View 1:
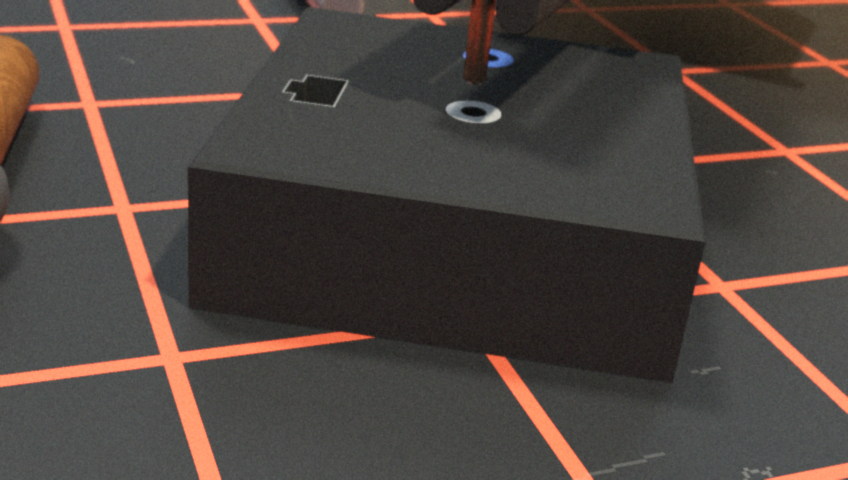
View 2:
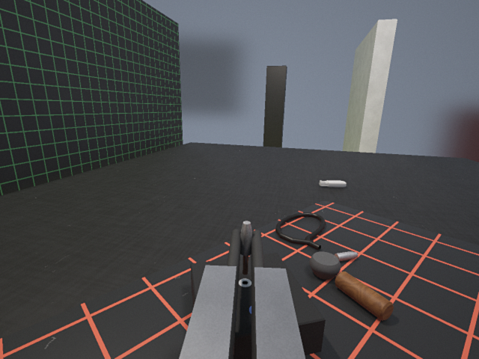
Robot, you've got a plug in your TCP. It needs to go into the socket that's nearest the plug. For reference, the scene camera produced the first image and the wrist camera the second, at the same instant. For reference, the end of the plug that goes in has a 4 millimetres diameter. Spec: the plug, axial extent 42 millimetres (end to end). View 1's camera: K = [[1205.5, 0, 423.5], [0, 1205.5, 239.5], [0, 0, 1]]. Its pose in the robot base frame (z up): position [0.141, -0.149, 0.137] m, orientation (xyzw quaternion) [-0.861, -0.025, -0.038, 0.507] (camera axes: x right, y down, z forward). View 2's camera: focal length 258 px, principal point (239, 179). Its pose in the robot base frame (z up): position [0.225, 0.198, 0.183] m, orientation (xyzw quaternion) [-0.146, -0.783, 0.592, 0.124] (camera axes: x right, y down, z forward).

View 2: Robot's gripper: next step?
Move the plug 1.9 mm closer to the camera. Then slide it straight in.
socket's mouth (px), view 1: (473, 111)
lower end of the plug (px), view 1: (474, 81)
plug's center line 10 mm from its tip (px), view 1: (480, 25)
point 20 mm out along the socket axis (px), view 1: (486, 1)
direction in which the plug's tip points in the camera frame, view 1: [-0.09, 0.87, 0.48]
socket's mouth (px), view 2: (245, 282)
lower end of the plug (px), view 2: (245, 274)
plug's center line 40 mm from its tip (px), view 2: (246, 225)
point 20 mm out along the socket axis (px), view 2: (245, 259)
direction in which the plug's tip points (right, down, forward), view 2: [-0.02, 0.96, 0.27]
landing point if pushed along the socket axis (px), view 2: (244, 281)
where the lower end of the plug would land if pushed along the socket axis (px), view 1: (470, 115)
